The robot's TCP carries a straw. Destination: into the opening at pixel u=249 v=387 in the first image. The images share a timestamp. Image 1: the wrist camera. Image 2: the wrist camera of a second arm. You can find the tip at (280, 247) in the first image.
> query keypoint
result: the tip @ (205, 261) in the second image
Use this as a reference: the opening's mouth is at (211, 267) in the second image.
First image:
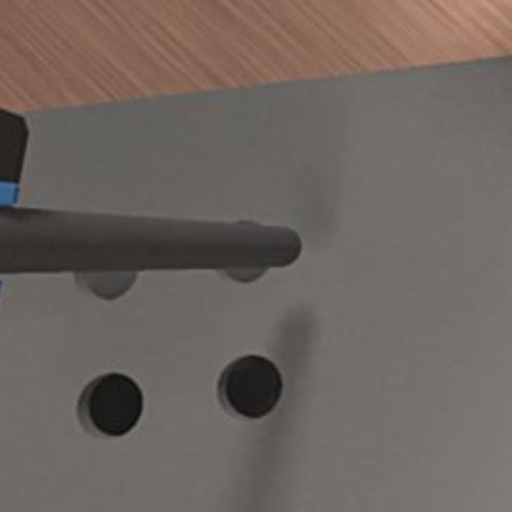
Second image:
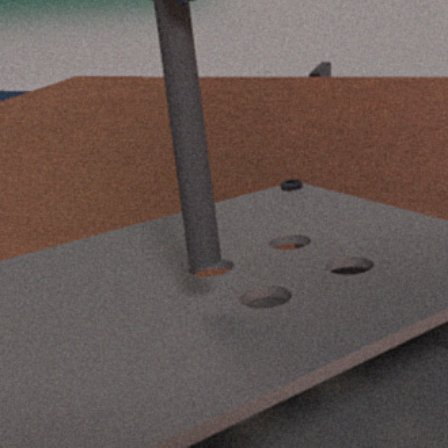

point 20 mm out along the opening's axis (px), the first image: (156, 410)
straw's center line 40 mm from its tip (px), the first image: (45, 241)
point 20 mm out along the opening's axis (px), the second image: (201, 176)
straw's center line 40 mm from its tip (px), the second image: (175, 33)
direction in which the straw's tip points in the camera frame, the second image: [0.11, 0.98, 0.14]
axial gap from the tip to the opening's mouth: 10.0 mm
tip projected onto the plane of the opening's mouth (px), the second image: (211, 314)
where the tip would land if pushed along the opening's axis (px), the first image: (316, 248)

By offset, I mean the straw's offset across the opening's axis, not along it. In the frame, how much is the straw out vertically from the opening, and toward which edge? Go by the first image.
19.9 mm, toward the top edge

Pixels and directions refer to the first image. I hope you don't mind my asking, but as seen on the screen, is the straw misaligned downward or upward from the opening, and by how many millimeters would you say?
Upward, 19.9 mm

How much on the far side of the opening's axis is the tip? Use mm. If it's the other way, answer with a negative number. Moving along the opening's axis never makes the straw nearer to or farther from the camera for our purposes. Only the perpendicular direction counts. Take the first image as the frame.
-10.8

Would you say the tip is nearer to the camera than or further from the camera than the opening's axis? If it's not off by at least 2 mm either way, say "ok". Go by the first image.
nearer

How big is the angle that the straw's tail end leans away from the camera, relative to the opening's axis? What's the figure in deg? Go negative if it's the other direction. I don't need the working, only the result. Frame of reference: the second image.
0.7
